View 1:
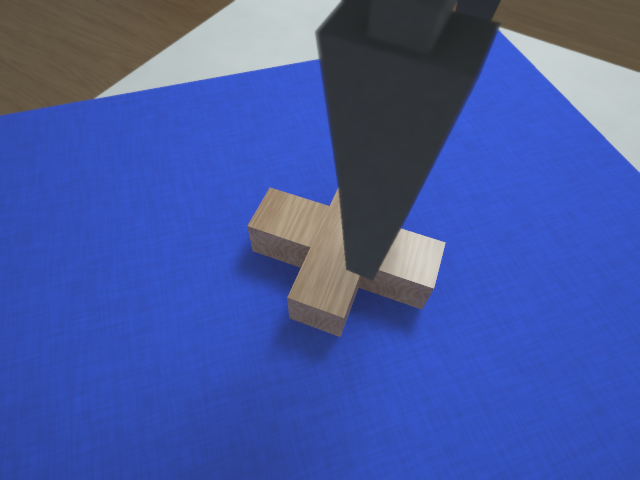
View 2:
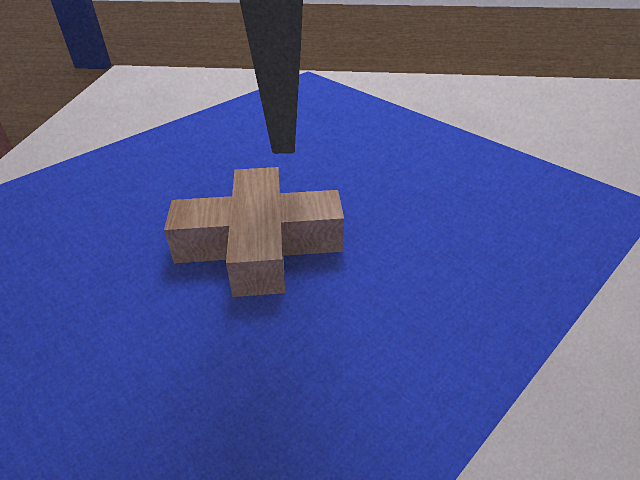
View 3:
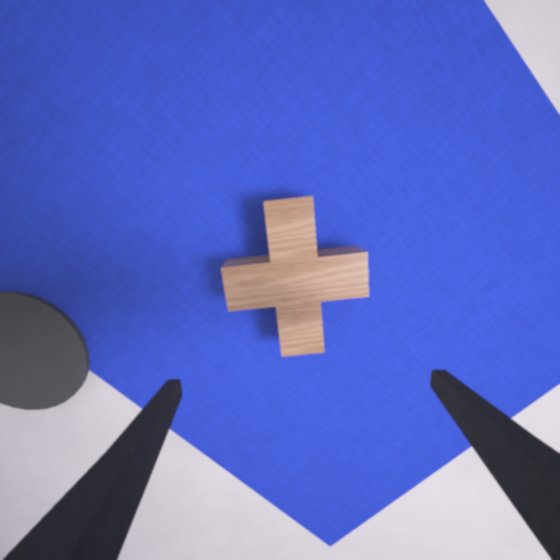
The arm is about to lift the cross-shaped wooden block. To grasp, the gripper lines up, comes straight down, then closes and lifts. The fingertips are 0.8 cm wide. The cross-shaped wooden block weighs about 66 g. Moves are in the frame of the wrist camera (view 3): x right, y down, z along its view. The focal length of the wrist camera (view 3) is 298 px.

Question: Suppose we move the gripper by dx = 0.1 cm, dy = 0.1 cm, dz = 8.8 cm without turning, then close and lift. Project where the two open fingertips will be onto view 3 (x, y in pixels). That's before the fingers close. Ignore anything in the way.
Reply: (224, 343) and (369, 338)

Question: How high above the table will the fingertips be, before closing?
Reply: 0.8 cm

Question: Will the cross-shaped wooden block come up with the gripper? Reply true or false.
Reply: true
